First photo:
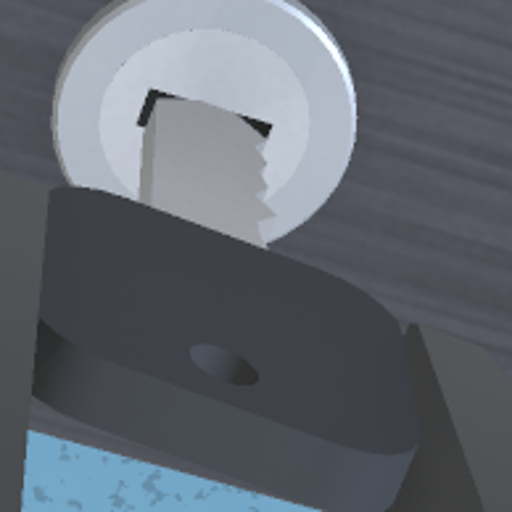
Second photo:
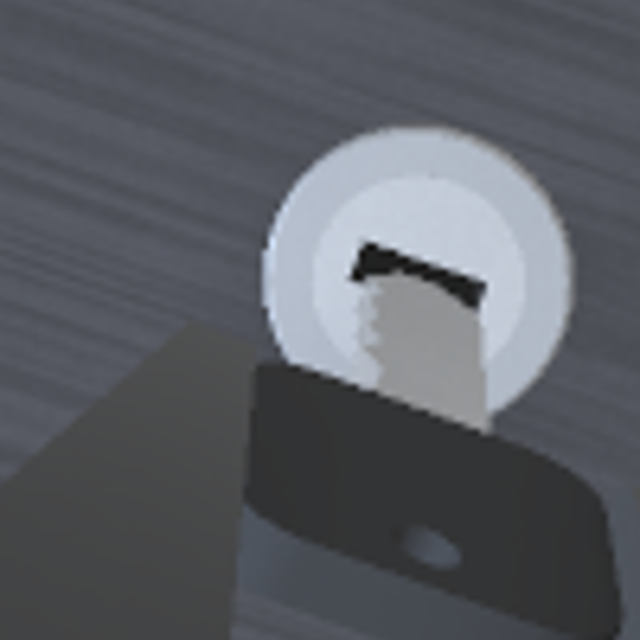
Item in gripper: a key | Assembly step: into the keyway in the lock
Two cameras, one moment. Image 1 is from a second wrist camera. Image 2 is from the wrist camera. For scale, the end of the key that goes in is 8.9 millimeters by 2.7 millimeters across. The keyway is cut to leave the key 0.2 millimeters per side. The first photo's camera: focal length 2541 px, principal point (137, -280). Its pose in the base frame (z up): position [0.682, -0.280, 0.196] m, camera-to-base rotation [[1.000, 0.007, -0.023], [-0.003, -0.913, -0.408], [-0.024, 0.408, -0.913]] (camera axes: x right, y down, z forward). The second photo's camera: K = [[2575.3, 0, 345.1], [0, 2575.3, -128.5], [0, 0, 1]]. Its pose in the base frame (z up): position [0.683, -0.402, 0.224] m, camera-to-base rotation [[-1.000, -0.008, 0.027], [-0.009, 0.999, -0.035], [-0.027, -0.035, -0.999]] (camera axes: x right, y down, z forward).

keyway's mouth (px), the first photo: (204, 124)
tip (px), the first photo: (210, 123)
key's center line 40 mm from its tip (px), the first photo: (211, 378)
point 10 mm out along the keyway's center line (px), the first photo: (209, 193)
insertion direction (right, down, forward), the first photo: [-0.01, -0.31, 0.95]
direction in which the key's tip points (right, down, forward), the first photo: [0.03, -0.19, 0.98]
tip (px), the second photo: (412, 296)
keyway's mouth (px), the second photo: (418, 281)
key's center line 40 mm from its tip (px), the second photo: (412, 559)
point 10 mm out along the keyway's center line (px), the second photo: (413, 316)
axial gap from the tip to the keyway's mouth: 1.4 mm
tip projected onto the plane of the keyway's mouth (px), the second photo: (413, 292)
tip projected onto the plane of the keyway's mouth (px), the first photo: (209, 115)

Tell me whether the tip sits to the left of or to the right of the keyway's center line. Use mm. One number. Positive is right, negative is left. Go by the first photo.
+0.4

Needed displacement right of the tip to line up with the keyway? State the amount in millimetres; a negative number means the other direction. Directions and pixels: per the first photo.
-0.4

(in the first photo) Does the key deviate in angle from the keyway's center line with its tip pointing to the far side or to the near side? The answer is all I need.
far side

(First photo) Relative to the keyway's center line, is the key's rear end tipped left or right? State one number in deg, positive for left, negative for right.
+1

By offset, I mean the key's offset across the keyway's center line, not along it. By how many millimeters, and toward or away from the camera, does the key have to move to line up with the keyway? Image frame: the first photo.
0.7 mm away from the camera.

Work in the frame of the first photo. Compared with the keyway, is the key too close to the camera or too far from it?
Too close

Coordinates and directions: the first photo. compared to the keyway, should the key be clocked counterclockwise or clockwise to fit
counterclockwise

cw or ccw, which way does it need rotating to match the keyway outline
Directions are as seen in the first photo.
ccw

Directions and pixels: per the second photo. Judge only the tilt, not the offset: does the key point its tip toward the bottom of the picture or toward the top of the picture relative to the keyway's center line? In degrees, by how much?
up, 7 degrees
